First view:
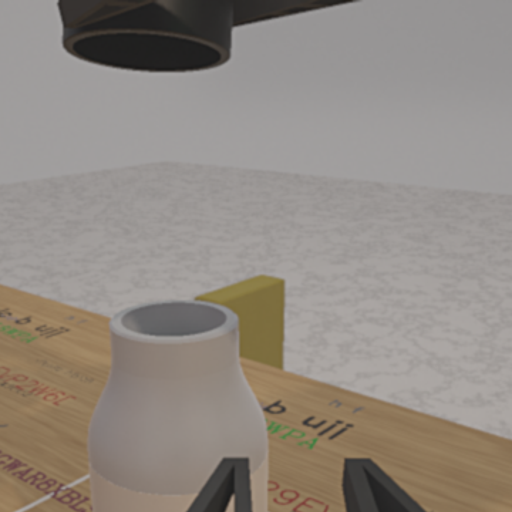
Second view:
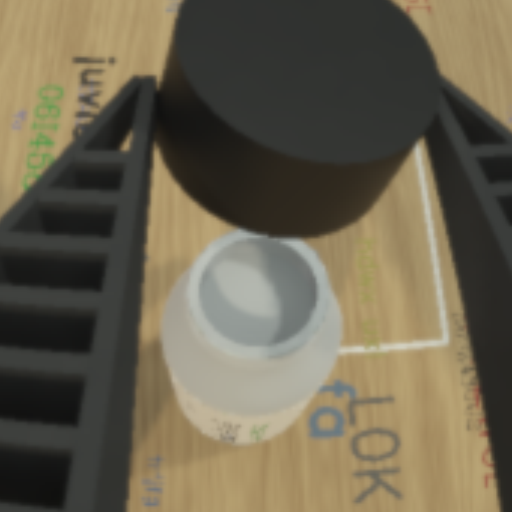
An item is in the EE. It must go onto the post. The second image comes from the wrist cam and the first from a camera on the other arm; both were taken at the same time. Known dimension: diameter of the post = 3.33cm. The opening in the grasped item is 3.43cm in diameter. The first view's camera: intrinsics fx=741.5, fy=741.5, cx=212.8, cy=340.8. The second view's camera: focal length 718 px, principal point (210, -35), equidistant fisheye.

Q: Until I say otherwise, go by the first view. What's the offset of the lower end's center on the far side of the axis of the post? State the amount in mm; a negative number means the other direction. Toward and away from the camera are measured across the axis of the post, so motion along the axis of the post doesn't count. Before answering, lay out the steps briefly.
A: The first view: lower end at (147, 53), post at (173, 318)
The second view: lower end at (275, 132), post at (258, 290)
Let g be the gap along the axis, d the offset away from the first view's camera, and s the offset to the right in the first view
s ≈ -4.0 mm
In the first view it looks 61.4 mm out along the axis: 0.95 g + 0.32 d = 61.4
In the second view it looks 25.0 mm out along the axis: 0.32 g + 0.78 d - 0.53 s = 25.0
Solving: g = 63.5 mm, d = 3.3 mm
Answer: 3.3
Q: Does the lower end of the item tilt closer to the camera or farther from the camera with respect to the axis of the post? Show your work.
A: If it were straight, the item would be seen about 91° from end-on
It's seen about 103° from end-on
Its upper end leans 103 - 91 = 12° farther from the camera, so its lower end points closer to the camera
Answer: closer
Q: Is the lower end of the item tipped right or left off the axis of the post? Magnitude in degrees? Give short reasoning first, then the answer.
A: Lower end at (147, 53)
10 mm back along its center line: (148, 8)
If it were straight, that would be at (145, 6)
The difference has a component of 3.1 px right
At about 4.4 px/mm, that's 3.1 / 4.4 = 0.7 mm
Its upper end leans asin(0.7 / 10) = 4° that way, so its lower end points left
Answer: 4° left
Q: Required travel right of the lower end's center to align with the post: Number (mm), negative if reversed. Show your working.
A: Lower end at (147, 53), post at (173, 318)
Gap along the axis ≈ 63.6 mm
Pushed straight on, it lands at (158, 314)
Its miss has a component of 15.4 px left
Scale that way ≈ 3.86 px/mm
Offset = 15.4 / 3.86 = 4.0 mm
Answer: 4.0
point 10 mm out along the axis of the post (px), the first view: (172, 280)
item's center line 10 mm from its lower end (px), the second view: (293, 92)
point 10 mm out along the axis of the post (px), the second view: (260, 276)
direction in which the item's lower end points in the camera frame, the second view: [-0.20, 0.75, 0.63]
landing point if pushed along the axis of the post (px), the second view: (256, 270)
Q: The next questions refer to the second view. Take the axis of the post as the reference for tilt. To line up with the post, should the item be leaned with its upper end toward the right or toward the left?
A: Its upper end should be leaned toward the left.
